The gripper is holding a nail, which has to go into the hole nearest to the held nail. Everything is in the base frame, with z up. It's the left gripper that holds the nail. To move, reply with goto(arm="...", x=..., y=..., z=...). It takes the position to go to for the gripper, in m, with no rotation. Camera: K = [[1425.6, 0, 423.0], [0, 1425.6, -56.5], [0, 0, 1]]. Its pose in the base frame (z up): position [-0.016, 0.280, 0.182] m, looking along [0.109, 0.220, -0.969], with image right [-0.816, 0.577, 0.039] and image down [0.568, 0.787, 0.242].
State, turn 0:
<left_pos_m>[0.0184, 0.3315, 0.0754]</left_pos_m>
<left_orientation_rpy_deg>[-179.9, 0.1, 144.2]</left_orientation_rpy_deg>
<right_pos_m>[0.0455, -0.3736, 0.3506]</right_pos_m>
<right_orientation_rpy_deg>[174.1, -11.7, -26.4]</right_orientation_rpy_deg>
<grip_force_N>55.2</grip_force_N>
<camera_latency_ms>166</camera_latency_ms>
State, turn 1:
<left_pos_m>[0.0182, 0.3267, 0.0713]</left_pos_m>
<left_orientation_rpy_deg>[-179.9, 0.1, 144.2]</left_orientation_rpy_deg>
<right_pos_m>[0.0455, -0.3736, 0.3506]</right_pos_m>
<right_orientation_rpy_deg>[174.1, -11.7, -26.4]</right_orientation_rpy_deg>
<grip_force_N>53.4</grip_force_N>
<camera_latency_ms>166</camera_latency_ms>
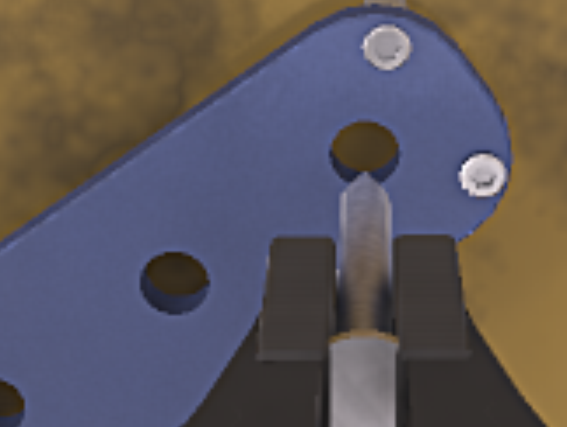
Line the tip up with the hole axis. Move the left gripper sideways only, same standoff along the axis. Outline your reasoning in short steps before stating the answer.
Now at [0.0182, 0.3267, 0.0713]
Move by [0.0006, 0.0008, 0.0000]
x: 0.0182 + 0.0006 = 0.0188
y: 0.3267 + 0.0008 = 0.3275
z: 0.0713 + 0.0000 = 0.0713
Final answer: goto(arm="left", x=0.0188, y=0.3275, z=0.0713)
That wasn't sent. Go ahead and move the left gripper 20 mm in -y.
goto(arm="left", x=0.0182, y=0.3067, z=0.0713)
